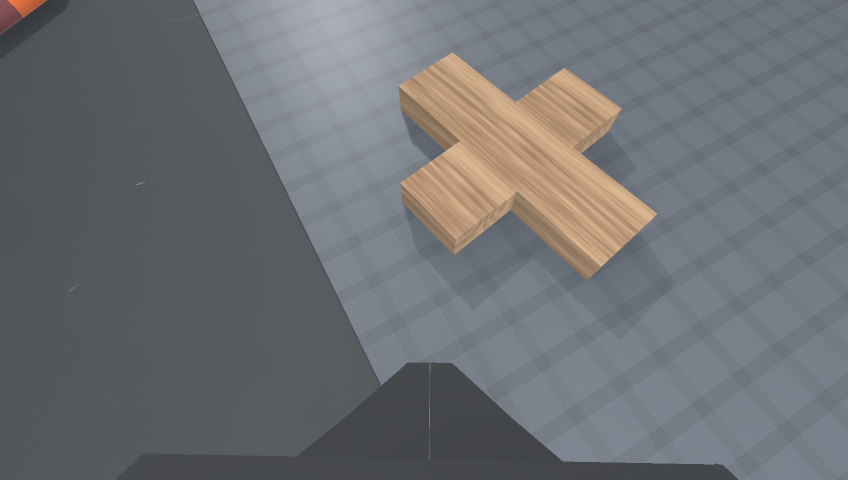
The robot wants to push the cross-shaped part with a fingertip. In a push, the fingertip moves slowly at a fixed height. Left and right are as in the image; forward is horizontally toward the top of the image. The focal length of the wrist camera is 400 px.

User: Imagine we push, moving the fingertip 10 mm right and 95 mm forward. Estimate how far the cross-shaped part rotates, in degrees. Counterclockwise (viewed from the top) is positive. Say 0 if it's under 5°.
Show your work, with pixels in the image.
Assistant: The push goes from [429, 389] to [452, 135].
In the image, it goes mostly up.
The center of mass is at [512, 155].
The push's line passes left of the center of mass.
Pushing up, left of the center of mass, turns it clockwise.
Answer: -38
